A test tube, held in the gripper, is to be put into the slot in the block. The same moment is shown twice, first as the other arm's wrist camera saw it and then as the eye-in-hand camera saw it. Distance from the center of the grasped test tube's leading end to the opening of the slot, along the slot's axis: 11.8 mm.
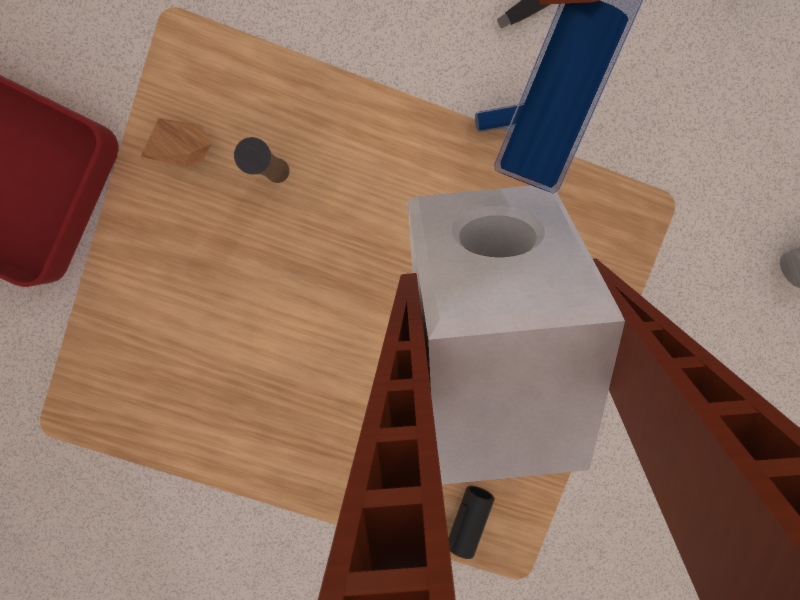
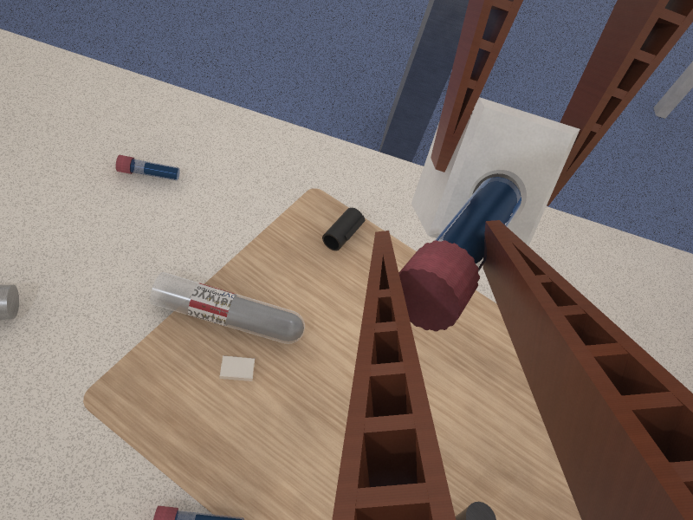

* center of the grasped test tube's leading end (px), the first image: (524, 182)
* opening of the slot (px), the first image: (497, 230)
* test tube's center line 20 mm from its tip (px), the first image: (570, 73)
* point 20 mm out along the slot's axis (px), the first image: (502, 135)
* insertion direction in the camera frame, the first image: [0.07, 0.76, 0.65]
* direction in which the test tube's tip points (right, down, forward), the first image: [-0.35, 0.90, 0.27]
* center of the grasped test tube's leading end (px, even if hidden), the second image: (499, 196)
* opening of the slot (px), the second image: (497, 198)
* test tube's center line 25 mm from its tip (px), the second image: (471, 235)
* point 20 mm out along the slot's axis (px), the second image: (517, 215)
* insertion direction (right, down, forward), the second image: [-0.01, -0.34, 0.94]
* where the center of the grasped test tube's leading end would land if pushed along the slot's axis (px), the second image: (488, 187)
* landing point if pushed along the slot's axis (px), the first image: (520, 235)
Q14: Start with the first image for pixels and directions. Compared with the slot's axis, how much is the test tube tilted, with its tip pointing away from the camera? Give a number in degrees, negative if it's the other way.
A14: -28
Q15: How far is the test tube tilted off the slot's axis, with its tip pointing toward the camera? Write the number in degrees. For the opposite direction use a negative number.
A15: 28
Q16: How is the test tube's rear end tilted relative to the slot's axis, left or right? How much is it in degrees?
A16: 19° right
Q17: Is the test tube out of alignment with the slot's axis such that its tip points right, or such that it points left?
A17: left
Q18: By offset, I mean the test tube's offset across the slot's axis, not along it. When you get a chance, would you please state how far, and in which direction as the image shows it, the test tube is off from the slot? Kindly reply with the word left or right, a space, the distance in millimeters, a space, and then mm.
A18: right 4.4 mm
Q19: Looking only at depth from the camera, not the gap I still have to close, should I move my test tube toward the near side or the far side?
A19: Toward the far side.
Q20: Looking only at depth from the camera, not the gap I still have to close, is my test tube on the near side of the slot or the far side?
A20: It's on the near side.
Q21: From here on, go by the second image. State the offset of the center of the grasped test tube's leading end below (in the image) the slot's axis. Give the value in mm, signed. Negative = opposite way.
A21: -3.5
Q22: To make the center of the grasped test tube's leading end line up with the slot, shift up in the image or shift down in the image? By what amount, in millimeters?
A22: 3.5 mm down
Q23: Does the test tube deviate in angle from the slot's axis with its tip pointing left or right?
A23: right
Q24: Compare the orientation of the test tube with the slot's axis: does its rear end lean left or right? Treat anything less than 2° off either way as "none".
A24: left
